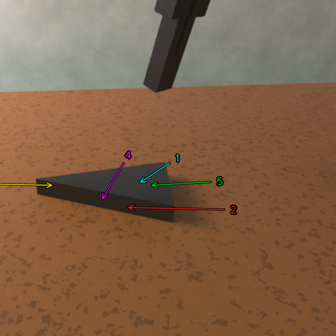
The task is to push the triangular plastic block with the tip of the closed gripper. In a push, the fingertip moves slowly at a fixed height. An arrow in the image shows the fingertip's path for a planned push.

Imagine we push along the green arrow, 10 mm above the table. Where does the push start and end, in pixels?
From (210, 181) to (152, 185)

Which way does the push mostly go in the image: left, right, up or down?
left

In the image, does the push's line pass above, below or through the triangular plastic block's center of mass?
Through it

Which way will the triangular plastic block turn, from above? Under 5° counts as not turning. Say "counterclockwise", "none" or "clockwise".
none
